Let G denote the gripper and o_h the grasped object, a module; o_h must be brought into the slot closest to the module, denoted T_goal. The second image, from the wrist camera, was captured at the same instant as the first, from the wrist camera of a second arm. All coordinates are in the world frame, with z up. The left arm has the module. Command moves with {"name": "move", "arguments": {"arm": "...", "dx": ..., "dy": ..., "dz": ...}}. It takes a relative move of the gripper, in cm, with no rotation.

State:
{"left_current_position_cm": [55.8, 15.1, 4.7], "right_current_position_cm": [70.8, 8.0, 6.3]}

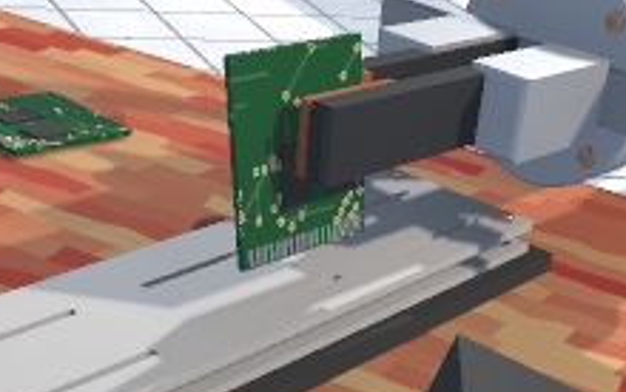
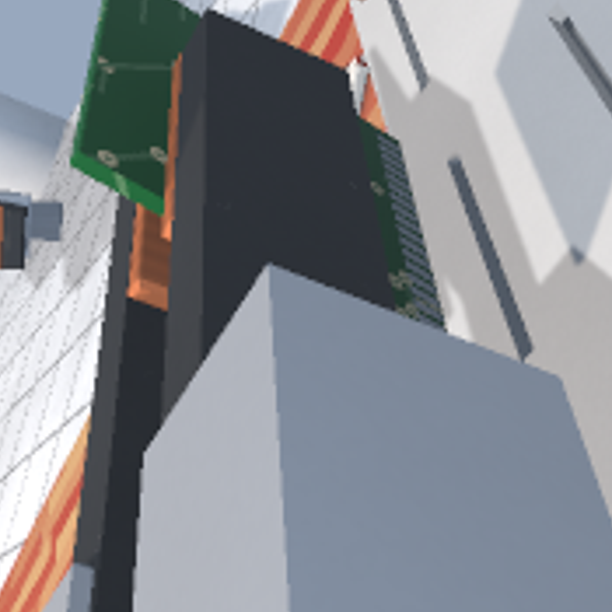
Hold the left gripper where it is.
{"name": "move", "arguments": {"arm": "left", "dx": 0.0, "dy": 0.0, "dz": 0.0}}
